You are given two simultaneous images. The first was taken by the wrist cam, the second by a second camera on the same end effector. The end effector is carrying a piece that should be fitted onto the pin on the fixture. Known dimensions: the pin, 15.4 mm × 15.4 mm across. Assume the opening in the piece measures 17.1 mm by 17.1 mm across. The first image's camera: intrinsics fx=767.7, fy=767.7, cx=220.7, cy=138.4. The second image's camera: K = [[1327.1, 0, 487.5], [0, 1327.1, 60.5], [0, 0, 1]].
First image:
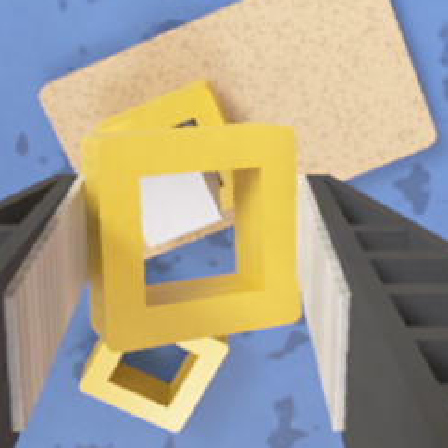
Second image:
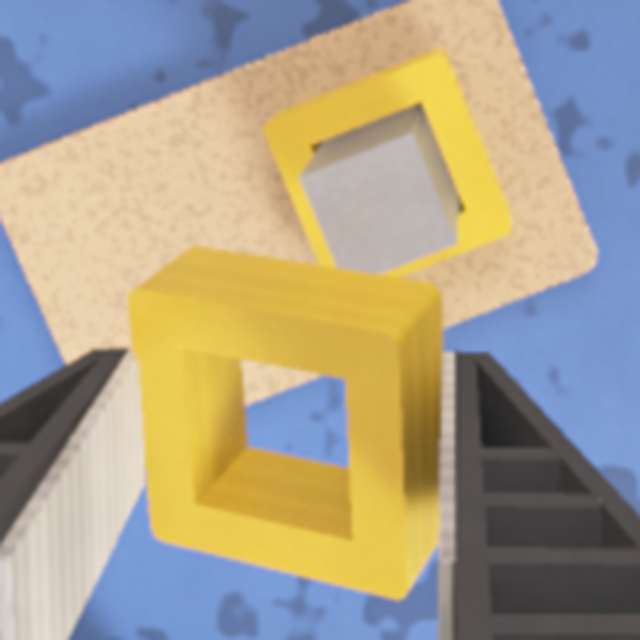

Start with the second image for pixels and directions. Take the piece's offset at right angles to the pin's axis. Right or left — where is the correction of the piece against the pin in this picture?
Right

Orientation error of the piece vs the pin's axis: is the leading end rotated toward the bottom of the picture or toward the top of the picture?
up

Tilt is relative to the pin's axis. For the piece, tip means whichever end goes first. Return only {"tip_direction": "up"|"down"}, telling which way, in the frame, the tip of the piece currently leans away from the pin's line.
{"tip_direction": "up"}

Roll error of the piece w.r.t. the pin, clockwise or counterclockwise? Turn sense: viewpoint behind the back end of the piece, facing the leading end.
clockwise

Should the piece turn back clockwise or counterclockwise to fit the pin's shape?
counterclockwise

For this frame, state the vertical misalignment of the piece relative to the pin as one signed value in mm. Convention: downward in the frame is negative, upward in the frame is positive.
-10 mm

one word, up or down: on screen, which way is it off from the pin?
down
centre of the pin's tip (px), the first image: [169, 199]
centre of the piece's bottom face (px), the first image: [180, 222]
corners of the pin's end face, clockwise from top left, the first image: [117, 179], [190, 149], [221, 218], [150, 247]
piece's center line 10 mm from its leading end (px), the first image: [203, 235]
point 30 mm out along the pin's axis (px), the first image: [160, 265]
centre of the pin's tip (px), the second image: [378, 210]
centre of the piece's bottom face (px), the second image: [317, 388]
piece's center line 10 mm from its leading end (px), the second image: [268, 442]
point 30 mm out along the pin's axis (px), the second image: [358, 274]
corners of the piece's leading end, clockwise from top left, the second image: [186, 242], [443, 283], [449, 535], [207, 480]
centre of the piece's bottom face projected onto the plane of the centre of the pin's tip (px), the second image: [350, 286]
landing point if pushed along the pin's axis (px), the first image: [186, 150]
